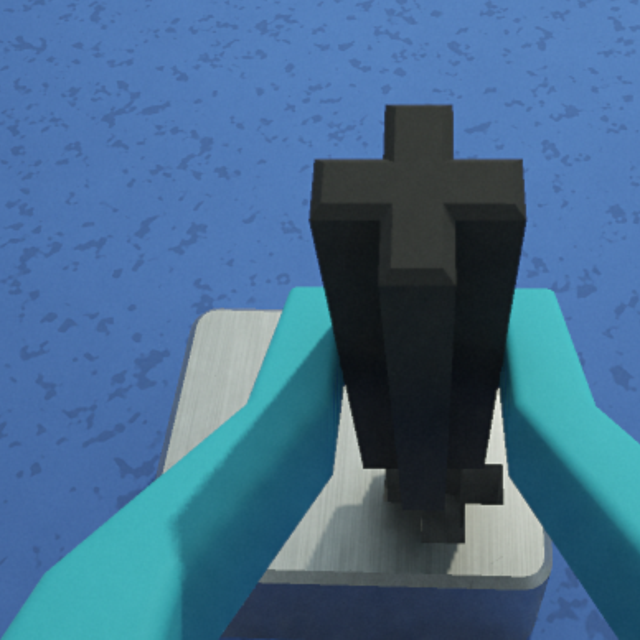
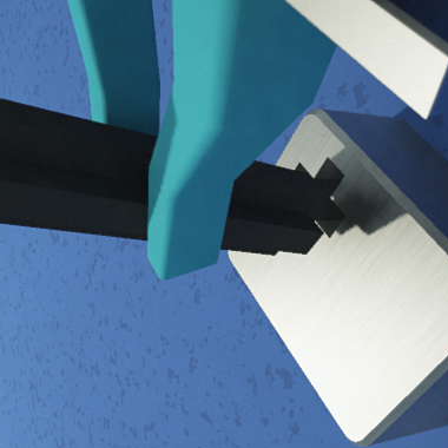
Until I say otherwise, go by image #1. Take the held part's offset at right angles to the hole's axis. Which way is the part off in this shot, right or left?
It's off to the left.
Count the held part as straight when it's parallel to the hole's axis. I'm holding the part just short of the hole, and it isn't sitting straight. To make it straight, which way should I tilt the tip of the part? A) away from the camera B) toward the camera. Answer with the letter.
B
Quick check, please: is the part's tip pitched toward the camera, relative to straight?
No
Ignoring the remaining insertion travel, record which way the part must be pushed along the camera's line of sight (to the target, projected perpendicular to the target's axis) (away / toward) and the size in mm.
Toward, 2 mm
